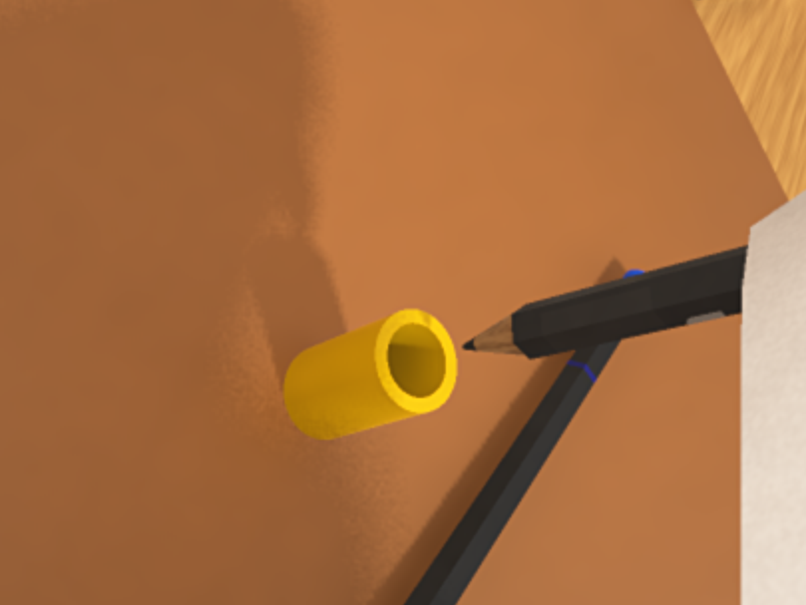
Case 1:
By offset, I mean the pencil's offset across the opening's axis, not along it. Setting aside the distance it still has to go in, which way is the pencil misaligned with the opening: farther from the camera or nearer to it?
Farther
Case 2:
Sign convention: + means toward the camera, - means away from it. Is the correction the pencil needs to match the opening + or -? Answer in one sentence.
The correction is +.
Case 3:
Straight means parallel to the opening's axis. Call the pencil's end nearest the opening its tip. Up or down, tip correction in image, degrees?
Down 4°
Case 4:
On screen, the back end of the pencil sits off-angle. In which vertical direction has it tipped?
Down
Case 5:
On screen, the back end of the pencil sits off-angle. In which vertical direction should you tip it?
Up
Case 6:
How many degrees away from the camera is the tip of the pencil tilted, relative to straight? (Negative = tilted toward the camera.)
-5°
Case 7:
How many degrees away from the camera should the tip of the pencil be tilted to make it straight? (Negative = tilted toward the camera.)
5°
